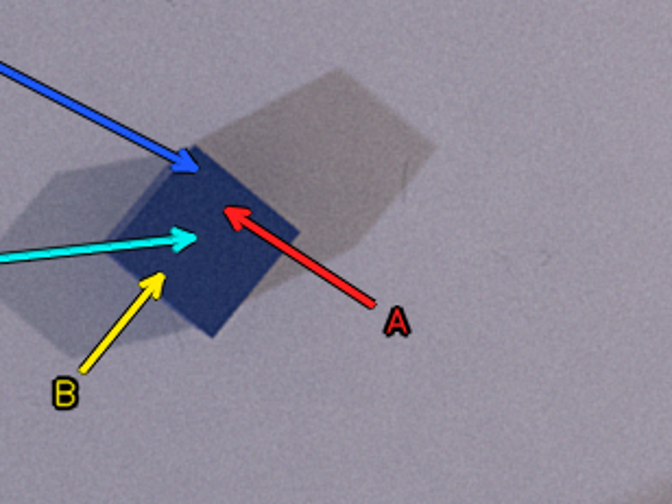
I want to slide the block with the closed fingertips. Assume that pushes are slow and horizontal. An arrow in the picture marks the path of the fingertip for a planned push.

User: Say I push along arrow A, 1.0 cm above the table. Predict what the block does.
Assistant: It slides, and turns counterclockwise by about 40° (seen from above).
